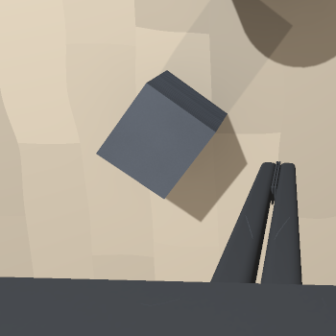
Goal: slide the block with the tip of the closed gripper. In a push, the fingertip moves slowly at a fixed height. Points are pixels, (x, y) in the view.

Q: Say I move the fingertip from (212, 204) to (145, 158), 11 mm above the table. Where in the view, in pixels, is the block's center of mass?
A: (165, 132)

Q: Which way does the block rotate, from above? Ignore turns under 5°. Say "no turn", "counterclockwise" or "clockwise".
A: clockwise
